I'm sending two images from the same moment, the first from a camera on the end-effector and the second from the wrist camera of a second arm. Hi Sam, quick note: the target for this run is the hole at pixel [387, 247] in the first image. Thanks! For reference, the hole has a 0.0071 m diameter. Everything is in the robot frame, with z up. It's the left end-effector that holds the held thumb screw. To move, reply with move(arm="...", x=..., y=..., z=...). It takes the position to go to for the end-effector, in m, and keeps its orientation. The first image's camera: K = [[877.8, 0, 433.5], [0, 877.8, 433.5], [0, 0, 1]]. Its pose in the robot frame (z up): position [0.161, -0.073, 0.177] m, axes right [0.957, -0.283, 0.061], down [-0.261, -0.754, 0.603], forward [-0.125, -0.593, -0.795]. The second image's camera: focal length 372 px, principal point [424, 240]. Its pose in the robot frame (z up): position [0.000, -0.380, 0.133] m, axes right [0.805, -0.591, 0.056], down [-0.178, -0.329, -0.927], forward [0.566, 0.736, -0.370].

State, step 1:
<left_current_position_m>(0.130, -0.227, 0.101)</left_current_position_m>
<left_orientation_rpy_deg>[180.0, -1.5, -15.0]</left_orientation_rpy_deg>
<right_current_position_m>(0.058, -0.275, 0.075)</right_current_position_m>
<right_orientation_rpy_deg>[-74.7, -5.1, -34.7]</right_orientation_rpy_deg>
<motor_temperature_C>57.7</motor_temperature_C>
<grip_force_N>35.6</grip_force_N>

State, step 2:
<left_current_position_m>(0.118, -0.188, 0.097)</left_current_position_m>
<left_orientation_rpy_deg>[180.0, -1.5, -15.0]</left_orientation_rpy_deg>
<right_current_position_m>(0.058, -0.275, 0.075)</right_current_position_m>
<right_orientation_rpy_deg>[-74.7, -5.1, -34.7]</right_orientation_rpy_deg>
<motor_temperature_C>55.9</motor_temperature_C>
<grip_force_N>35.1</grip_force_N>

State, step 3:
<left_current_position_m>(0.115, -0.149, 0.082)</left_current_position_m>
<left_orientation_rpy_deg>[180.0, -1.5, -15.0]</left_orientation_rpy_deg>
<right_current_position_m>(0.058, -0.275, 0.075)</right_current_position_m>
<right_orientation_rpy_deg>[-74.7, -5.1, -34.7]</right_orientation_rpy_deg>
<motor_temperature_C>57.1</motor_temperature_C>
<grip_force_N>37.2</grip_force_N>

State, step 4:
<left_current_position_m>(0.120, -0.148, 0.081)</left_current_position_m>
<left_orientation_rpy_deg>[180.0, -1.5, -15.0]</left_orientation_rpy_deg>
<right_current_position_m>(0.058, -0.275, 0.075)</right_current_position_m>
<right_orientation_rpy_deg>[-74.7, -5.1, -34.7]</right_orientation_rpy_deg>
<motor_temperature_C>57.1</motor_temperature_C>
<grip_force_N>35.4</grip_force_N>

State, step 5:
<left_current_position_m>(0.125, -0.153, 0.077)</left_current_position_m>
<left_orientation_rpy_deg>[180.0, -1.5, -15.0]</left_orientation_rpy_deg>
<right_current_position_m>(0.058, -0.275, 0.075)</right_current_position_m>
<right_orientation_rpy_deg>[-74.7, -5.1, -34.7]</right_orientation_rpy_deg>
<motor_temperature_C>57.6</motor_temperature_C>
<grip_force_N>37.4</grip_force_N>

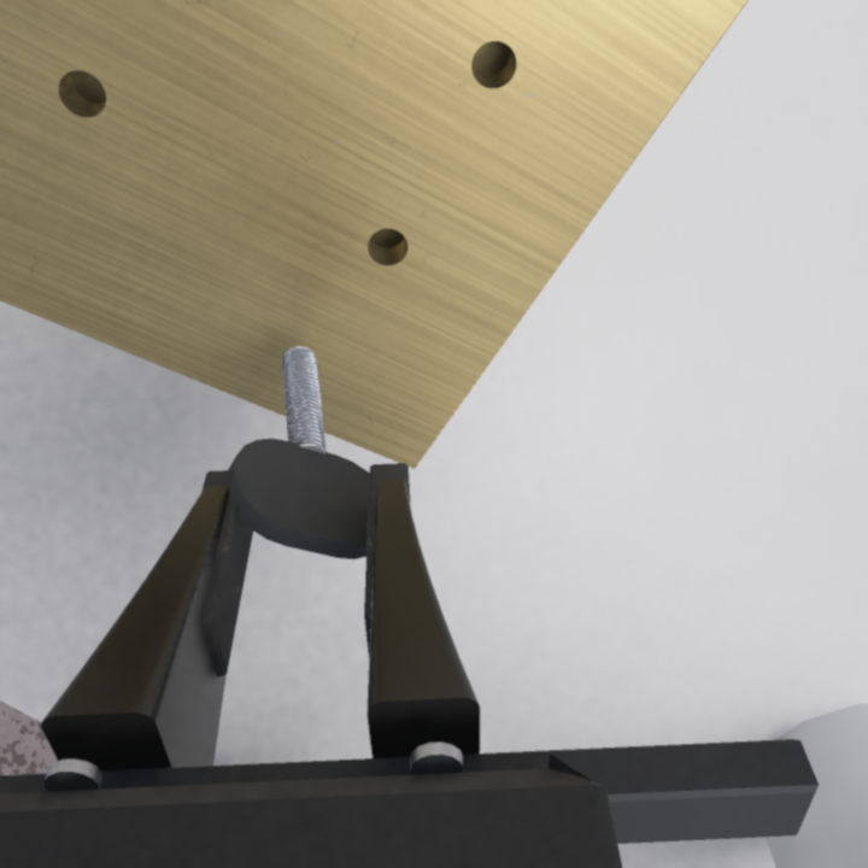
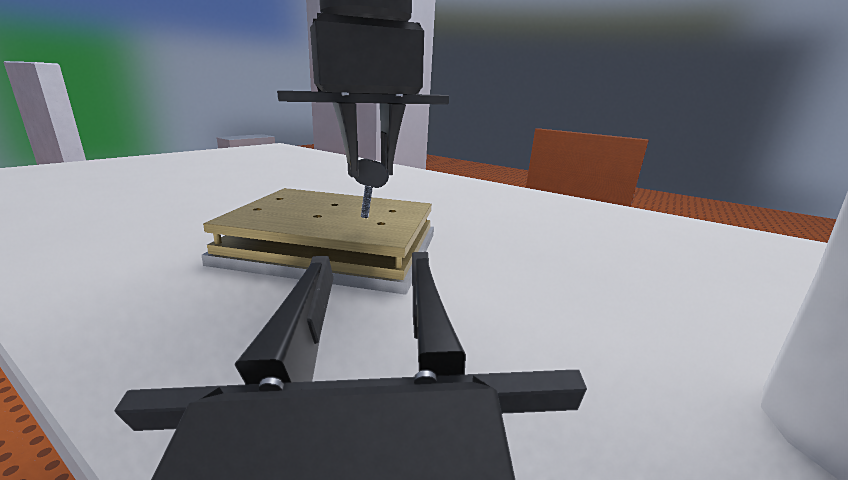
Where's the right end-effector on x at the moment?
0.058

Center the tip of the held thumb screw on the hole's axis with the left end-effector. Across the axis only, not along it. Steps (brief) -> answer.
Now at (0.125, -0.153, 0.077)
Move by (0.020, 0.010, 0.000)
x: 0.125 + 0.020 = 0.145
y: -0.153 + 0.010 = -0.143
z: 0.077 + 0.000 = 0.077
=> move(arm="left", x=0.145, y=-0.143, z=0.077)
